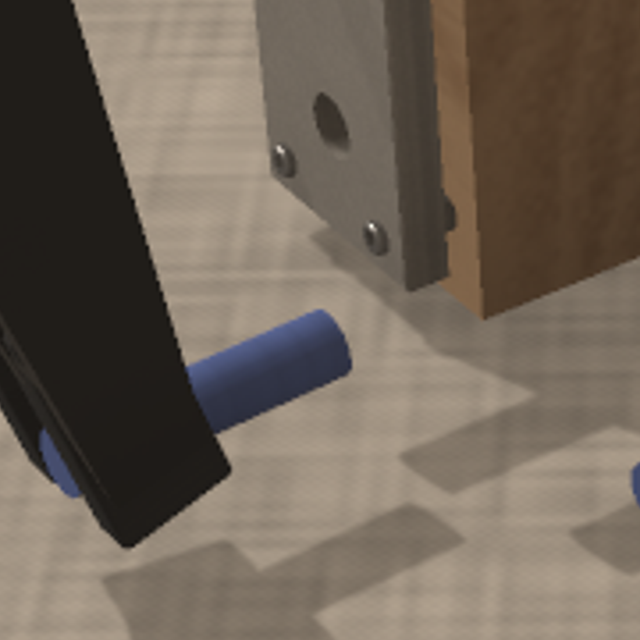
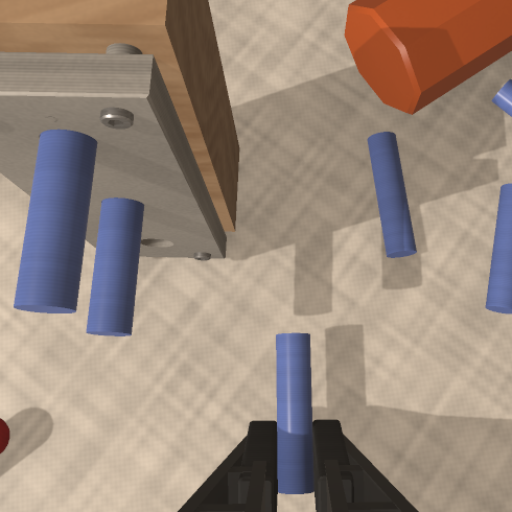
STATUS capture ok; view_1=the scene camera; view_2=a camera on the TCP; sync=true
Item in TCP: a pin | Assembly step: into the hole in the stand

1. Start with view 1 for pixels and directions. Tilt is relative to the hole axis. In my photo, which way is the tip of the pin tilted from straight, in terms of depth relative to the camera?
Away from the camera

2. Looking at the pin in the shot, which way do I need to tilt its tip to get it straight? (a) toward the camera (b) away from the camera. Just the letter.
a

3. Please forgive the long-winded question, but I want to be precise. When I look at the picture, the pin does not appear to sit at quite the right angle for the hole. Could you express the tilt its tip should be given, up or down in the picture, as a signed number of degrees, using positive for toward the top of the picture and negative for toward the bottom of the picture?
-2.1°

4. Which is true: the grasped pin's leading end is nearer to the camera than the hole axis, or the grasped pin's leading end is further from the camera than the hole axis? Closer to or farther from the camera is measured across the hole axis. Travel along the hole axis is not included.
nearer
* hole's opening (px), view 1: (331, 126)
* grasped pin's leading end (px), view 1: (331, 342)
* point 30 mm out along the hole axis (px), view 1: (110, 206)
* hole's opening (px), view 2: (156, 243)
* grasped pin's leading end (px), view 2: (293, 334)
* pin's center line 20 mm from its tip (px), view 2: (294, 422)
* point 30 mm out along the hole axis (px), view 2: (144, 368)
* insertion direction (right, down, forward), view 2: [0.03, -0.95, 0.30]
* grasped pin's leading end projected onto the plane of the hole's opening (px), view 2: (295, 250)
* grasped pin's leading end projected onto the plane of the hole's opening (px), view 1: (485, 281)
